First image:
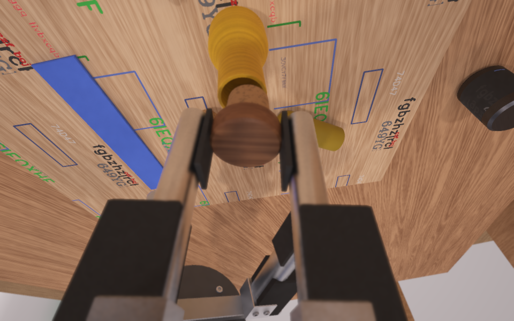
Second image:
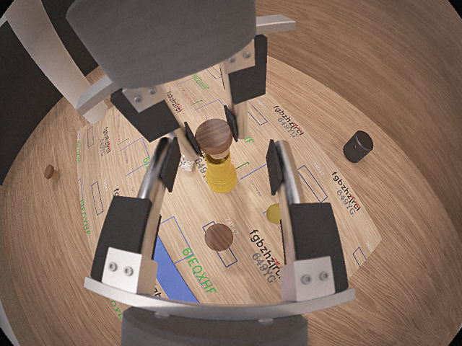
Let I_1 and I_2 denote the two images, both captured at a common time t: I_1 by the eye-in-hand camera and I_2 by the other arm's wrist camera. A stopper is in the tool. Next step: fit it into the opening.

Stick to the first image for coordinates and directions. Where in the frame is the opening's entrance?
(242, 96)
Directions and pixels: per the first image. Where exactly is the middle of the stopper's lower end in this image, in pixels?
(248, 102)
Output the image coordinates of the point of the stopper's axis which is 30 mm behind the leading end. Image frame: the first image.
(245, 146)
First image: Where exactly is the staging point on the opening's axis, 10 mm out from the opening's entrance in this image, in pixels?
(243, 109)
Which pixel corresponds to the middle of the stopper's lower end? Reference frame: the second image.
(219, 149)
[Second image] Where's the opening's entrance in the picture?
(217, 154)
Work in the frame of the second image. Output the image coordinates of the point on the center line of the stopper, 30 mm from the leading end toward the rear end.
(212, 132)
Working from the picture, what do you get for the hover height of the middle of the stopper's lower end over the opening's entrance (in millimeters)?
5.3 mm
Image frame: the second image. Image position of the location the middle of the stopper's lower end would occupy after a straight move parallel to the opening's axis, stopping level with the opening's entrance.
(219, 152)
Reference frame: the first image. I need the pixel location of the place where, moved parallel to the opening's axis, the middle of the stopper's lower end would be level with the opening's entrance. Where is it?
(247, 95)
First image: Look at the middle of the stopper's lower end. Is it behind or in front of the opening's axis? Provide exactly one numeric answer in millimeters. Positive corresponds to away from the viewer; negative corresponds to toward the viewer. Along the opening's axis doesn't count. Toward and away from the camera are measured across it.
-0.3
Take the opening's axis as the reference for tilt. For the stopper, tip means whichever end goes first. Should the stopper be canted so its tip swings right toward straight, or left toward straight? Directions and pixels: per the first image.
Left
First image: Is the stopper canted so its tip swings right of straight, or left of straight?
Right
